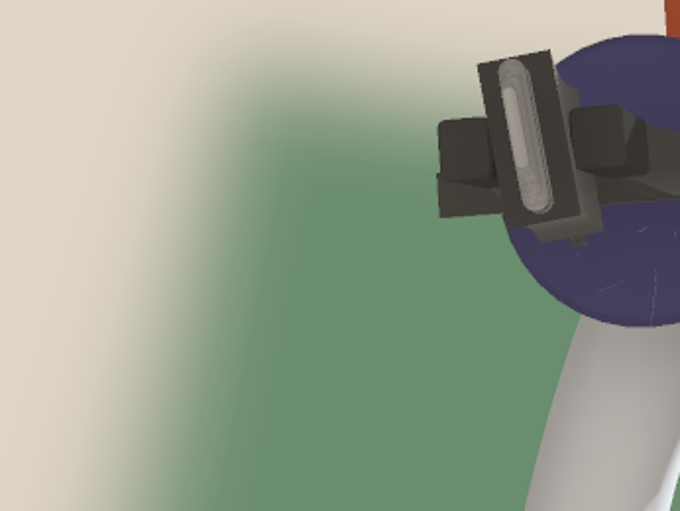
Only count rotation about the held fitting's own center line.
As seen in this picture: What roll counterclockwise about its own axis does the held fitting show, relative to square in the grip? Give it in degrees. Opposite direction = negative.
+7

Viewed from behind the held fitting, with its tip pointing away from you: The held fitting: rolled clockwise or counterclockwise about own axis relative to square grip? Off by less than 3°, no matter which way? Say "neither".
Clockwise
